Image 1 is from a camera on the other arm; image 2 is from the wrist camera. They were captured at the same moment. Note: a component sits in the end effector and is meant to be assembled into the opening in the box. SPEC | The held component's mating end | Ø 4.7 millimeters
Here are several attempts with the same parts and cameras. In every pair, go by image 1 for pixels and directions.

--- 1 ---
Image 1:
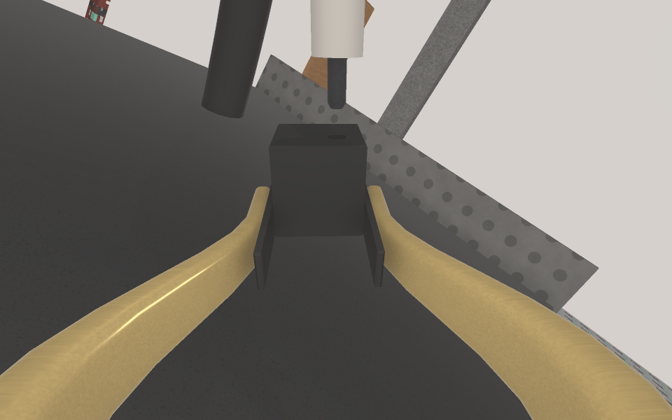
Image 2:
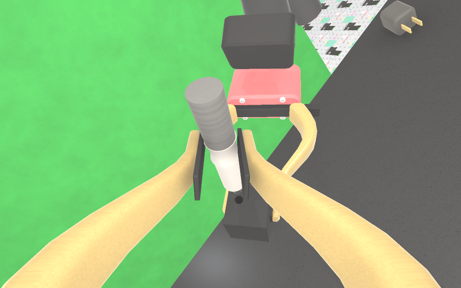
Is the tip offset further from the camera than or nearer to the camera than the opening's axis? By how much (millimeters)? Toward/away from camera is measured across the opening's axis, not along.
nearer, 1.6 mm
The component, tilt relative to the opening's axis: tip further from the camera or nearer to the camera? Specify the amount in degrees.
0 deg
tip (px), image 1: (336, 107)
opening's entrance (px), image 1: (337, 136)
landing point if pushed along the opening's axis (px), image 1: (336, 138)

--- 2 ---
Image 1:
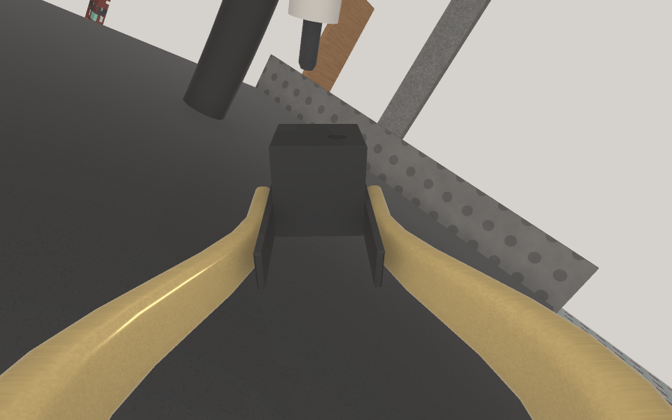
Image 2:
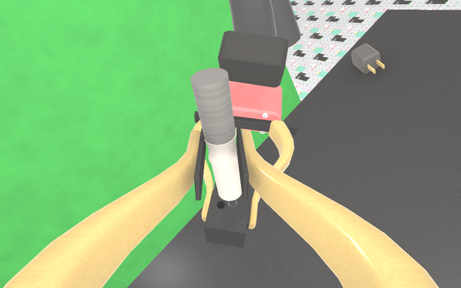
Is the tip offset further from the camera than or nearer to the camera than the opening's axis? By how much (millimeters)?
further, 6.6 mm
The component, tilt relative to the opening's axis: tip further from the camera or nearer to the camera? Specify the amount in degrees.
further, 8 deg
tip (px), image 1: (306, 68)
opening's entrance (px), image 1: (337, 136)
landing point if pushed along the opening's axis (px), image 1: (308, 130)
